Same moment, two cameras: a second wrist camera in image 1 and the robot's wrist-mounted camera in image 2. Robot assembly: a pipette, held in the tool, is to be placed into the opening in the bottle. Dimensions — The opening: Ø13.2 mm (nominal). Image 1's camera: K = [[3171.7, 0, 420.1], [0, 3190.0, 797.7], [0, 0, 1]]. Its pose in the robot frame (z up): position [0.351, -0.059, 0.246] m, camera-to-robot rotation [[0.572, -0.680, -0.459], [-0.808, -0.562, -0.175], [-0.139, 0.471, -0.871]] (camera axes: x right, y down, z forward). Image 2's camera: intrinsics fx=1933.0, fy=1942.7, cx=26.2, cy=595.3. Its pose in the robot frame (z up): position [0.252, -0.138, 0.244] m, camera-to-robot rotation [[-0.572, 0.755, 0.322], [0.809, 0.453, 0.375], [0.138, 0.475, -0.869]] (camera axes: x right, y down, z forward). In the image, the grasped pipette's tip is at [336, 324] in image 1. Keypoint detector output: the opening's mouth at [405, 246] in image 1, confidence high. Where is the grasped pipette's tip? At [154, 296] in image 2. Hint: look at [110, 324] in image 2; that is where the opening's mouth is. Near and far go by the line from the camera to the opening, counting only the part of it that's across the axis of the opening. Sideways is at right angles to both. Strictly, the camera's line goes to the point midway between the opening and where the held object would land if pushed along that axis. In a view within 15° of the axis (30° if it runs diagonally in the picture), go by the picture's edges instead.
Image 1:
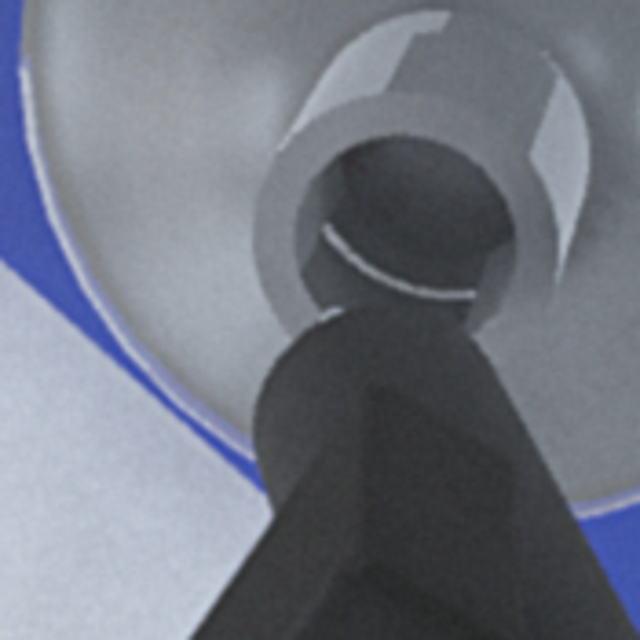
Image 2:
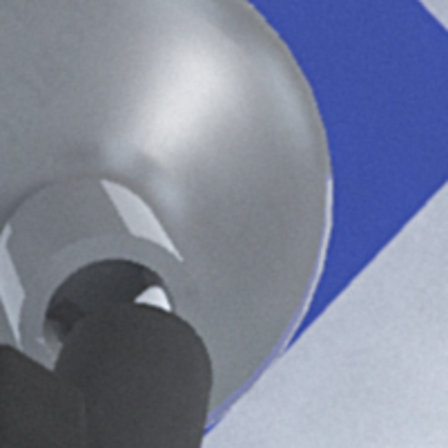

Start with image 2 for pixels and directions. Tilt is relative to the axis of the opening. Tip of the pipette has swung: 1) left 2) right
2
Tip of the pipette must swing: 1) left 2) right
1
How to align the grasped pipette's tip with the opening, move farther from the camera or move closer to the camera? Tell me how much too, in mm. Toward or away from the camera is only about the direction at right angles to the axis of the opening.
1.7 mm farther
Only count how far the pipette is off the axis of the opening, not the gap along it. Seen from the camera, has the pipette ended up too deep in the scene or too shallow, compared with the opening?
Too shallow
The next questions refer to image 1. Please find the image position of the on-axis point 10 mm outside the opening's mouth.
[379, 304]
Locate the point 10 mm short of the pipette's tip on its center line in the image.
[359, 380]
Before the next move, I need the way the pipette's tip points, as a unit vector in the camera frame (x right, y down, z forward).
[-0.15, -0.44, 0.89]
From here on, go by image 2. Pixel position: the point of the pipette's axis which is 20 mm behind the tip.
[131, 384]
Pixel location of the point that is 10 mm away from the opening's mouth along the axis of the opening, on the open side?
[129, 362]
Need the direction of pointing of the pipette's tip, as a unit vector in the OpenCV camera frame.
[0.15, -0.51, 0.85]
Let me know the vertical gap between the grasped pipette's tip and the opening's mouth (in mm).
3.3
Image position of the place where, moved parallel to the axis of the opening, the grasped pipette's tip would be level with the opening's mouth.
[147, 285]
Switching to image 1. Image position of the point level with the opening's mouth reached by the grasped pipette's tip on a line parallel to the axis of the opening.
[345, 305]
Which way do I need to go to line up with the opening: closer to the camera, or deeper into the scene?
Closer to the camera.
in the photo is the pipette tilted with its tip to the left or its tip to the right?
left
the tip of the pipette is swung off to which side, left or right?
left
